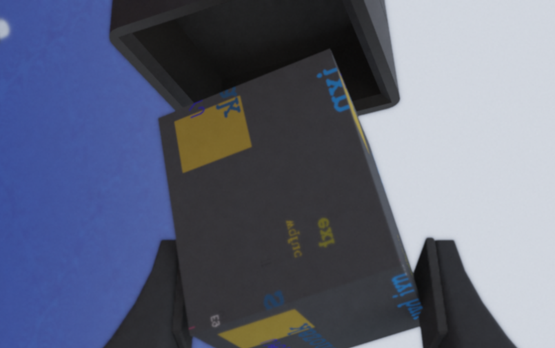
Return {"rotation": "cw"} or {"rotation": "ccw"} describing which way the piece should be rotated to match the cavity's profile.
{"rotation": "ccw"}

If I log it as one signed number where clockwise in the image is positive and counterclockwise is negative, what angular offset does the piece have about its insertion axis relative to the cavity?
2°

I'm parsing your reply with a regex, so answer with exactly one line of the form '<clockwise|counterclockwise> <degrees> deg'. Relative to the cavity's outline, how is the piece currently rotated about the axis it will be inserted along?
clockwise 2 deg

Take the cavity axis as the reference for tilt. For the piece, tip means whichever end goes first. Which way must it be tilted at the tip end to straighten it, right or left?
right

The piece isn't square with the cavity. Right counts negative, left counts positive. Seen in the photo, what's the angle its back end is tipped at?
-9°

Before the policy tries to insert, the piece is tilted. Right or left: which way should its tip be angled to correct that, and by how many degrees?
Right, 9 degrees

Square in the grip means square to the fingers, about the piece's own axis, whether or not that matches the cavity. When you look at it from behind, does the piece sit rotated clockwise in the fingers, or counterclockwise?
counterclockwise

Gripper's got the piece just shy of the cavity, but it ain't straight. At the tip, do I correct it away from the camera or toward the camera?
Toward

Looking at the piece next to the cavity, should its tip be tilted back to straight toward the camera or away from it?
Its tip should be tilted back toward the camera.

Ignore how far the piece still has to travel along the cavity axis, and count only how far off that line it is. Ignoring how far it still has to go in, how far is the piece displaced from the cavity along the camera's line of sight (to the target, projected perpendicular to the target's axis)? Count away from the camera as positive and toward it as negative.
+3.7 mm

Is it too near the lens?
No

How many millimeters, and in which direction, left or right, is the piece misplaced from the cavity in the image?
0.6 mm, right

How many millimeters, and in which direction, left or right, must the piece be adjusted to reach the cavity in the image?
0.6 mm, left
